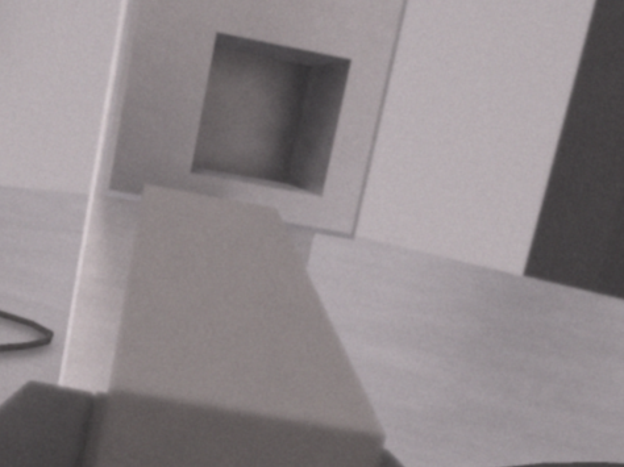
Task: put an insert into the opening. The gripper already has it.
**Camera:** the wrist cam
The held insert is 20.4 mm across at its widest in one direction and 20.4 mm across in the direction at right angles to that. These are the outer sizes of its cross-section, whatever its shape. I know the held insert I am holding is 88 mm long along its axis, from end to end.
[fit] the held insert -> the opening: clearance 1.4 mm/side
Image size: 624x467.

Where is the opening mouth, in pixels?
(270, 116)
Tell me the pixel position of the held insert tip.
(198, 260)
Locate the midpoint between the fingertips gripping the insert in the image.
(205, 433)
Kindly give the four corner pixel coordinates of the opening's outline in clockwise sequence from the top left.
(216, 31), (351, 59), (322, 197), (190, 172)
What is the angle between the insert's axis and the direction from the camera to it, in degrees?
14°
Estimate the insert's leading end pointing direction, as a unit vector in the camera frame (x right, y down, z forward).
[0.00, -0.33, 0.94]
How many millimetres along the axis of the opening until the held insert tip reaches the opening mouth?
Hard to tell when looking along the axis: probably 11 to 30 mm. A side view would help.
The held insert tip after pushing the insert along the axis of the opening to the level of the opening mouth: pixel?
(186, 244)
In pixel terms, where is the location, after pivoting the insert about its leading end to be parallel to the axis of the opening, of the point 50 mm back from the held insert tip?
(247, 326)
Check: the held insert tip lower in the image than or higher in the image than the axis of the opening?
lower
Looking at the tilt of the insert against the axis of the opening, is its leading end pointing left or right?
right
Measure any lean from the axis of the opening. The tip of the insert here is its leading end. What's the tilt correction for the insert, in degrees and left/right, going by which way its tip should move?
5° left
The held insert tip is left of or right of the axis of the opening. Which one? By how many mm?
left, 14.2 mm
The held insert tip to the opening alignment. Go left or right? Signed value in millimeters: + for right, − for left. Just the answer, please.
14.2
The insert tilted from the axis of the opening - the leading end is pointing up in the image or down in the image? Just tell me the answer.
up
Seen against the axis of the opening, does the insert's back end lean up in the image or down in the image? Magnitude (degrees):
down, 5°
